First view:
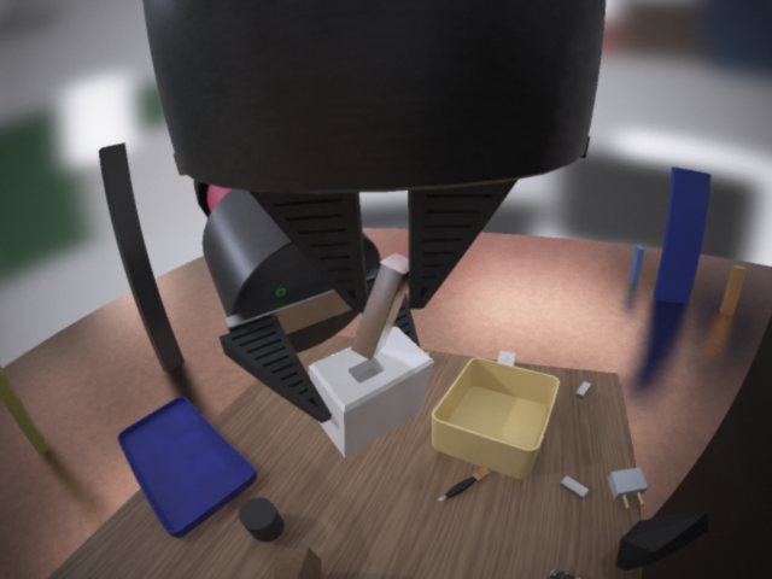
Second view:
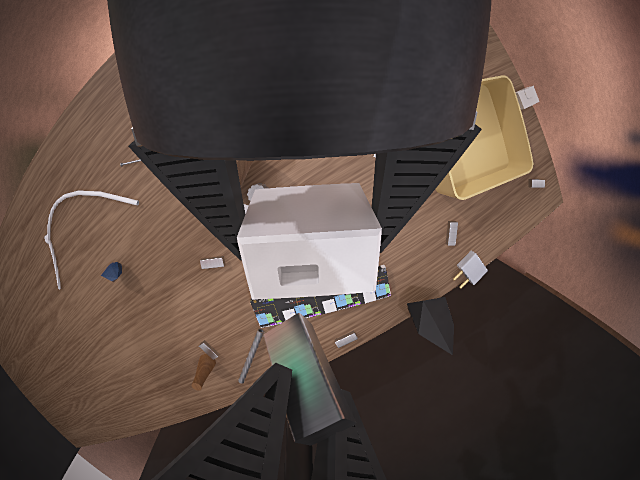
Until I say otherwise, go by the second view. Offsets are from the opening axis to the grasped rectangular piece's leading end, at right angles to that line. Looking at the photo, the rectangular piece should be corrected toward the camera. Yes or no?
Yes
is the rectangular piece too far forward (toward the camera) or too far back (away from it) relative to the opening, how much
too far back, 4.5 mm
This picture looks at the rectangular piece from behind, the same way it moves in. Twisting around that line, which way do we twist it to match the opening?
Clockwise.
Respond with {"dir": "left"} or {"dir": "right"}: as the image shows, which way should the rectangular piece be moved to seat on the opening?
{"dir": "right"}
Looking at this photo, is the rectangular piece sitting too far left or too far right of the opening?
It's sitting too far left.
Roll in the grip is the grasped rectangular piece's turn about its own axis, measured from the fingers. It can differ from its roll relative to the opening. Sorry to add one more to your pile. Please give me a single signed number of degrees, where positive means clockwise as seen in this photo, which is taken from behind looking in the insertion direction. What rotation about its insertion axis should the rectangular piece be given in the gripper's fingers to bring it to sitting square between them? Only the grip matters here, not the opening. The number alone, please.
-25
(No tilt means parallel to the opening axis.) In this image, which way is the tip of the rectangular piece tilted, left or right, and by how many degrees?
Left, 16 degrees
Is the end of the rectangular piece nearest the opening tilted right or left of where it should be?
left
